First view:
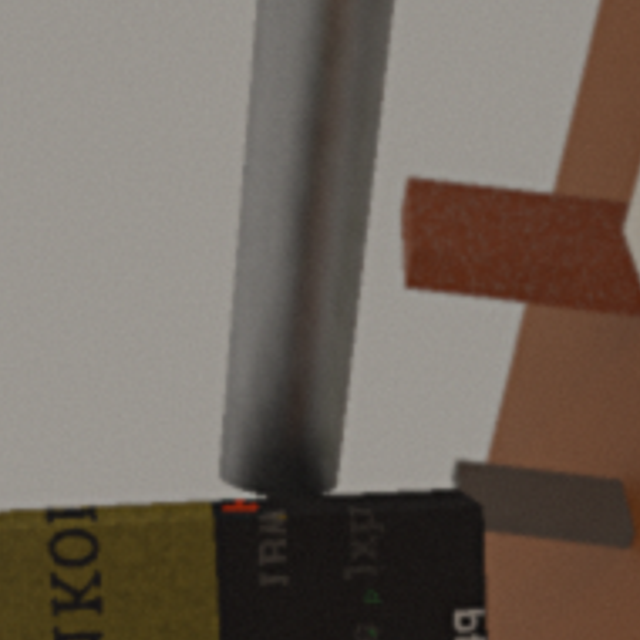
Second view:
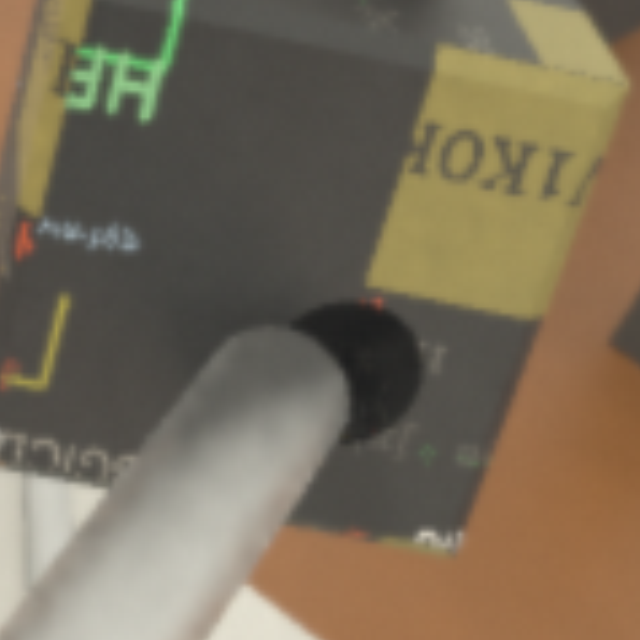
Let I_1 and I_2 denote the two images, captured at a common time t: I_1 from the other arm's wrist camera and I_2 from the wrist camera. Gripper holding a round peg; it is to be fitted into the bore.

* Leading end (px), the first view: [278, 477]
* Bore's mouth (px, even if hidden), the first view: [251, 504]
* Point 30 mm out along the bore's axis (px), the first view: [236, 165]
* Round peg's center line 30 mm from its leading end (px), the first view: [314, 115]
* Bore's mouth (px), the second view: [344, 374]
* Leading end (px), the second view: [276, 395]
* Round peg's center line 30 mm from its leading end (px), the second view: [134, 595]
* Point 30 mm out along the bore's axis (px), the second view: [400, 589]
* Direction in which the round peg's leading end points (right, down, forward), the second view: [0.40, -0.49, 0.78]
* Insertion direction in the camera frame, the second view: [0.03, -0.53, 0.84]
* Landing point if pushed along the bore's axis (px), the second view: [273, 382]
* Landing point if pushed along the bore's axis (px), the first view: [279, 501]
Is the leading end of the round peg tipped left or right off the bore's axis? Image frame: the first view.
Left
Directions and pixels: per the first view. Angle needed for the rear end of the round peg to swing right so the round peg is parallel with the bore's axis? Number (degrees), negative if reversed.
-8
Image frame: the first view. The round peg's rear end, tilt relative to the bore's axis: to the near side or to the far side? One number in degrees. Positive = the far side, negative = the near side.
-21
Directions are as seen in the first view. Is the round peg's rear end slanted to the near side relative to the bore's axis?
Yes
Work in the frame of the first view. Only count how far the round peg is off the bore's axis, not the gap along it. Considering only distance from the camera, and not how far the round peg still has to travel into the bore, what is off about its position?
It is too close to the camera
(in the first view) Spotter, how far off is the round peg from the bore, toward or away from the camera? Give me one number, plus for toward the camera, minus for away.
+4.4 mm
